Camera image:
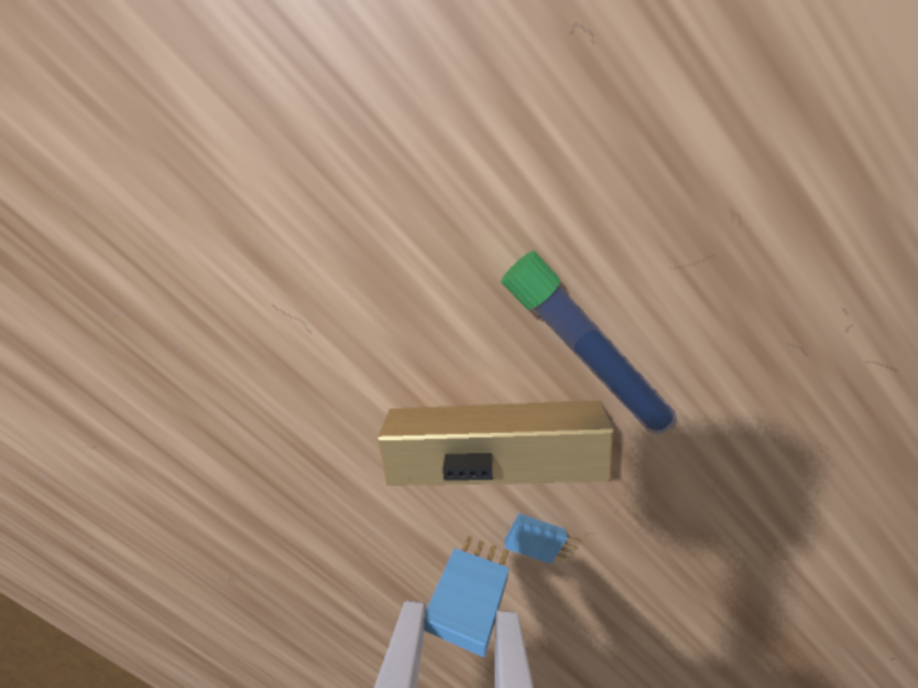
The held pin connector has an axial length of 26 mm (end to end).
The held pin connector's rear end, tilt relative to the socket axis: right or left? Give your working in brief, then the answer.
Leading end at [487, 544]
20 mm back along its center line: [462, 611]
If it were straight, that would be at [487, 614]
The difference has a component of 24.8 px left
At about 4.3 px/mm, that's 24.8 / 4.3 = 5.8 mm
Its rear end leans asin(5.8 / 20) = 17° that way, so its leading end points right
=> Left

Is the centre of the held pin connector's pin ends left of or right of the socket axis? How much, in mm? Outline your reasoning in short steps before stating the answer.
Leading end at [487, 544], socket at [467, 474]
Gap along the axis ≈ 16.8 mm
Pushed straight in, it lands at [488, 500]
Its miss has a component of 21.5 px right
Scale that way ≈ 3.24 px/mm
Offset = 21.5 / 3.24 = 6.6 mm
=> Right, 6.6 mm

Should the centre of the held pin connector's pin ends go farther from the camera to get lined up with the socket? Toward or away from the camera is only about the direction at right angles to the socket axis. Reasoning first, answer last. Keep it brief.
Leading end at [487, 544], socket at [467, 474]
Gap along the axis ≈ 16.8 mm
Pushed straight in, it lands at [488, 500]
Its miss has a component of 24.8 px farther from the camera
Scale that way ≈ 2.59 px/mm
Offset = 24.8 / 2.59 = 9.6 mm
=> No

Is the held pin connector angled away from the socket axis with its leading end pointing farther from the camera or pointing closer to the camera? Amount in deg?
Closer, 2°

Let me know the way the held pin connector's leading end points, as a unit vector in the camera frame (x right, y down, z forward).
[0.37, -0.37, 0.85]

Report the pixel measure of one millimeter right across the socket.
3.3
